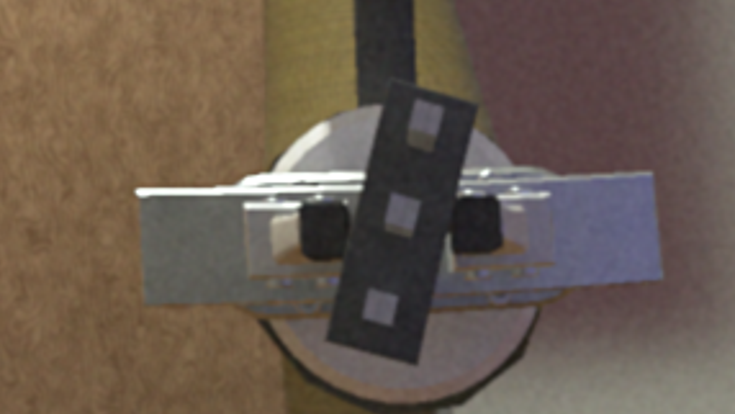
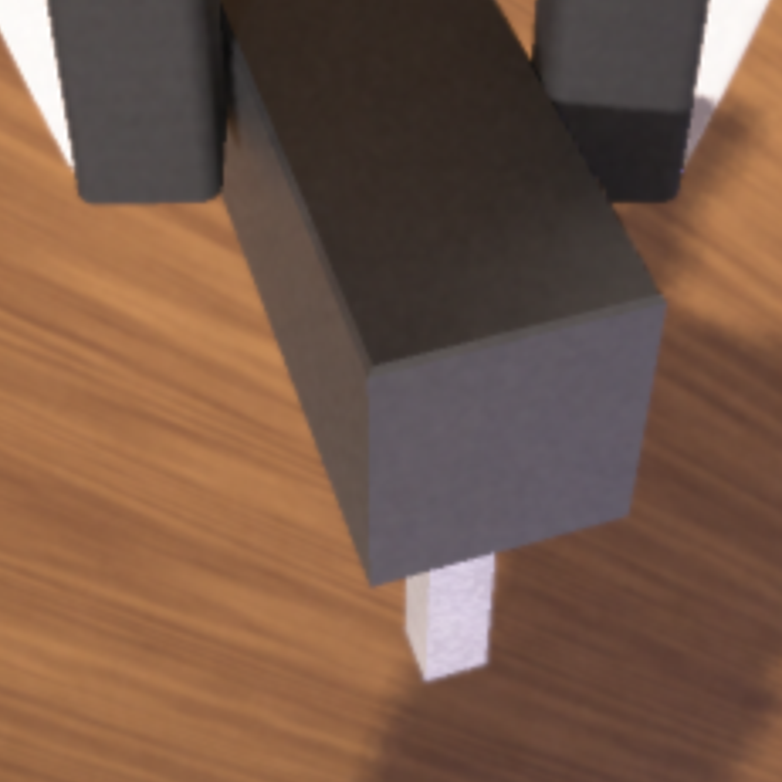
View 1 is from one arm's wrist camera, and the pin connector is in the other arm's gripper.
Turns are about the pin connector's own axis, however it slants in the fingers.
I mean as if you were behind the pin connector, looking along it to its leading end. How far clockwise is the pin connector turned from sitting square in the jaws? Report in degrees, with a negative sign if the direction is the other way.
-18
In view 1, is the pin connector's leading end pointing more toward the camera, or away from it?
Toward
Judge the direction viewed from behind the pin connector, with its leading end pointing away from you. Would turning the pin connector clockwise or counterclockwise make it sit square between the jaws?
Clockwise
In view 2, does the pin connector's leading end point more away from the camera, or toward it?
Away
